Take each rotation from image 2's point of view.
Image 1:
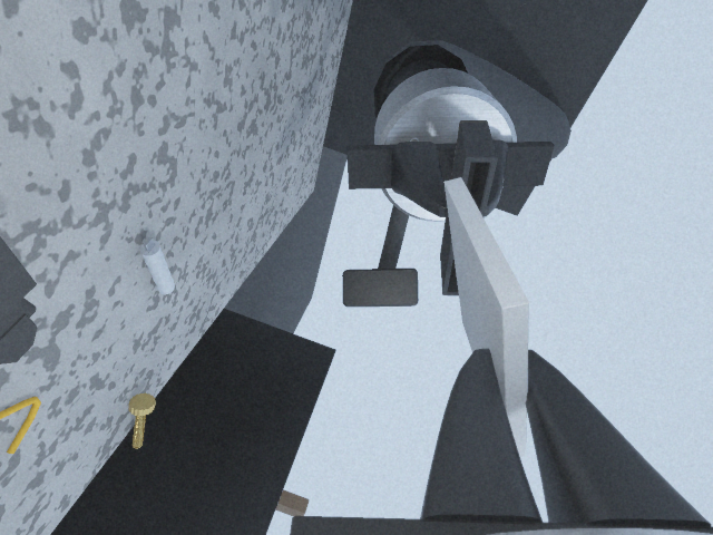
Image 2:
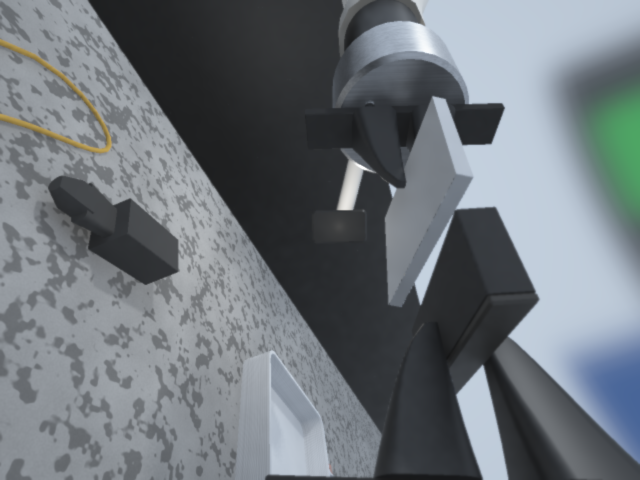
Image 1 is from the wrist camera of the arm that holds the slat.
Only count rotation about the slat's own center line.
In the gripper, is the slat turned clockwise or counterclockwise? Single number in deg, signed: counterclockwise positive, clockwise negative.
-12
